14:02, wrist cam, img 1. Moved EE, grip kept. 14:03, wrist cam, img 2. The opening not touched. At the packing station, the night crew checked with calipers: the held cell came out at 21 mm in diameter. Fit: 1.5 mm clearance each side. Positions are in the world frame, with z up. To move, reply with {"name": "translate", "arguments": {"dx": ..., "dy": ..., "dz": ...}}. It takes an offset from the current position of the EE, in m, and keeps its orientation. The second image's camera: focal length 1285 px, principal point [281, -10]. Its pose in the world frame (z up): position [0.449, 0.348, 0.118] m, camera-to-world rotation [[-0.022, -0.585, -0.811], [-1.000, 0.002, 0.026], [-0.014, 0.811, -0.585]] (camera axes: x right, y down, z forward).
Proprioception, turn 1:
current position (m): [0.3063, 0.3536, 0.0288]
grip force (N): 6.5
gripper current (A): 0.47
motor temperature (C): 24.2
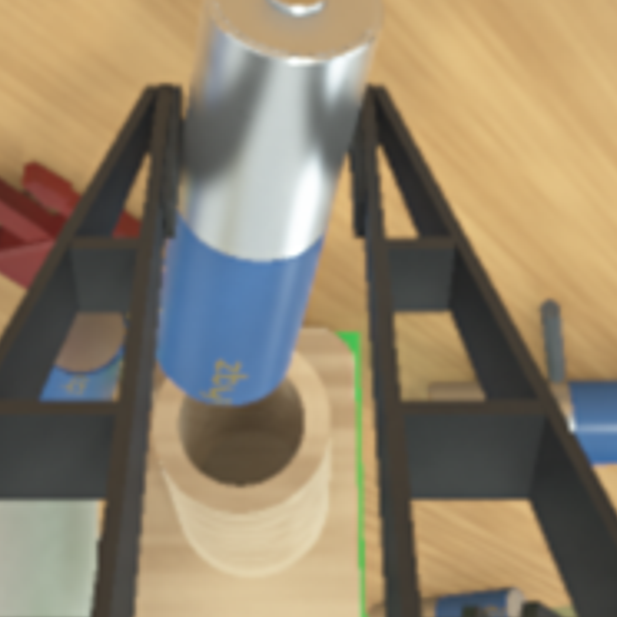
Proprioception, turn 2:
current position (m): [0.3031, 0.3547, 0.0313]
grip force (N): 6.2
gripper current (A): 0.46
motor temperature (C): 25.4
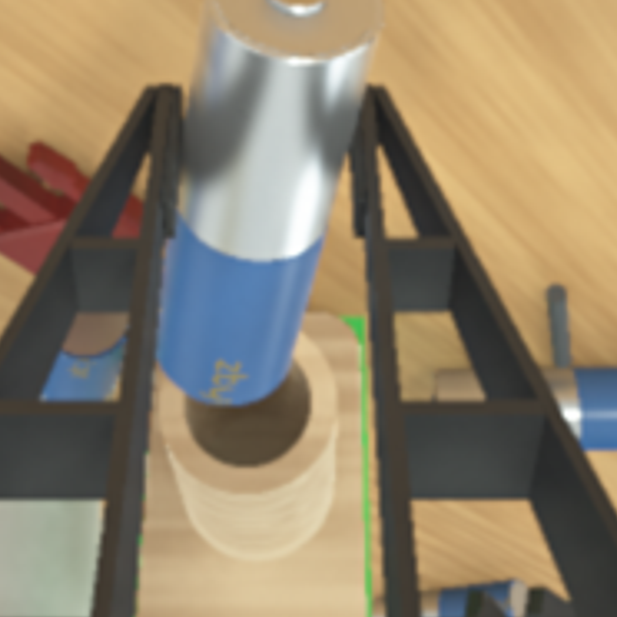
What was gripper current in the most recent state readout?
0.46 A
